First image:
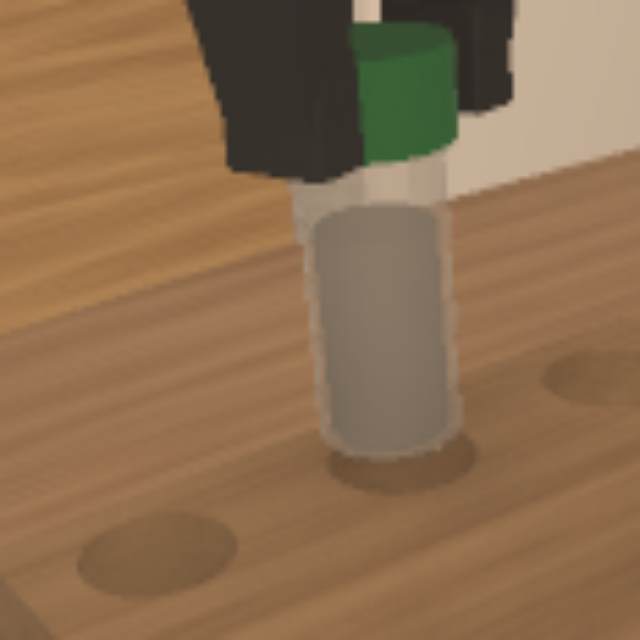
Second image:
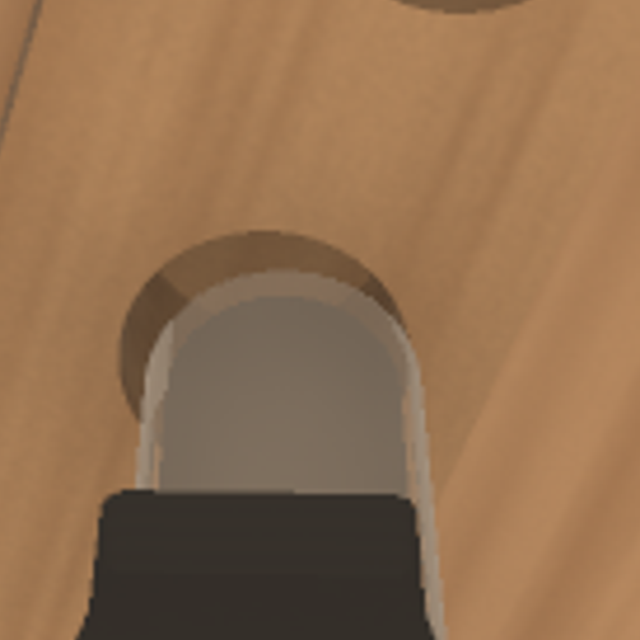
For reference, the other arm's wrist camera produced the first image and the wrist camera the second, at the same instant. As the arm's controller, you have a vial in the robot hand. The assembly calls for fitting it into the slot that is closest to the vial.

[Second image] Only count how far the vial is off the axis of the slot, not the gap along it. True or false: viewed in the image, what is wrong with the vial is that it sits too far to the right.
True
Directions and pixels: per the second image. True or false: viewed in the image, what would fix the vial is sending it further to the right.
False
